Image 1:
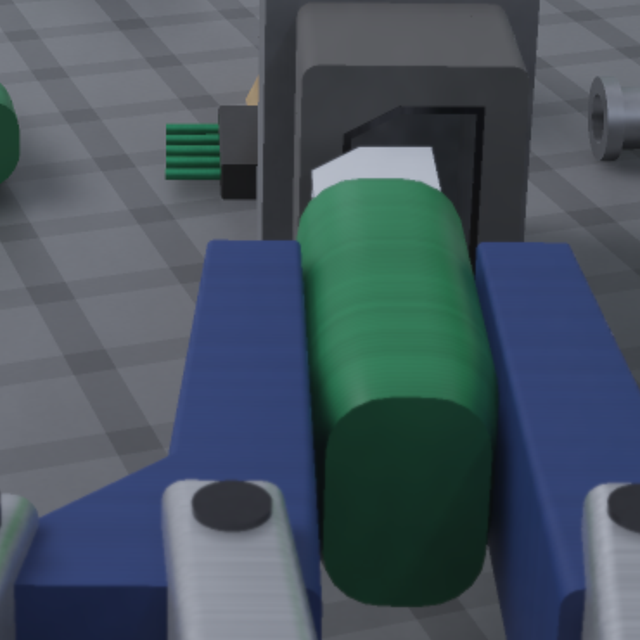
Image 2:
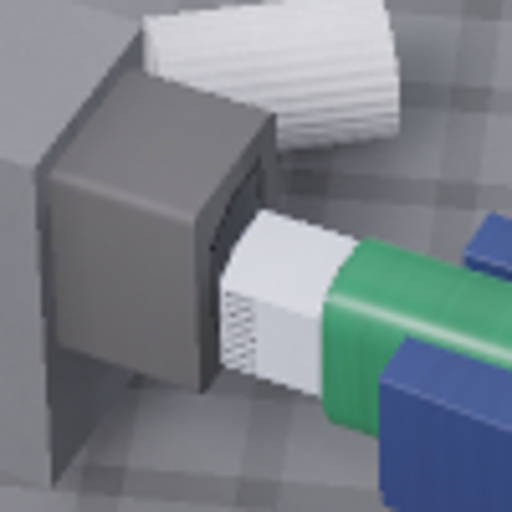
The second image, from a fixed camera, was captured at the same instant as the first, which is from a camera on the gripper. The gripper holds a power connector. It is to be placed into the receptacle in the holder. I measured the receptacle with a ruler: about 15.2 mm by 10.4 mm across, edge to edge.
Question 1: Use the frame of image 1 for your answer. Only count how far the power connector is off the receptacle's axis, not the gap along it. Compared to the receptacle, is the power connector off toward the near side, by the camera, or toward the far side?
Toward the far side, 1.1 mm.
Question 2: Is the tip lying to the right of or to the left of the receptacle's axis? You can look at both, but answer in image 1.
left
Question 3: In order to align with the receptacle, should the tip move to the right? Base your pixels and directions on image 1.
yes
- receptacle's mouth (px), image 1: (410, 196)
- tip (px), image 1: (369, 225)
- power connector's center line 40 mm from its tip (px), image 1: (402, 474)
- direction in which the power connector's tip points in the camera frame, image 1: [0.00, -0.38, 0.92]
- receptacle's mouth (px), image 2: (238, 253)
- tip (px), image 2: (241, 294)
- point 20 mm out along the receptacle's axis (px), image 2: (420, 312)
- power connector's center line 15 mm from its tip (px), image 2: (377, 339)
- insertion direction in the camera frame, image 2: [-0.85, -0.19, 0.48]
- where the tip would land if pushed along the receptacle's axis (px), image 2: (223, 288)
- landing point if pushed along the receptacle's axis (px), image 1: (367, 215)
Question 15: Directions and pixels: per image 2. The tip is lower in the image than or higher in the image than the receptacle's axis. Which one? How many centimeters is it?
lower, 0.38 cm
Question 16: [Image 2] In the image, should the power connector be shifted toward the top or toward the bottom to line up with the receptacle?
Toward the top
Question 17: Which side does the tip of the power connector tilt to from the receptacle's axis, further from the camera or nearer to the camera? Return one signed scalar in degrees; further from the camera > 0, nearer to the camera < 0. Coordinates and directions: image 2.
0
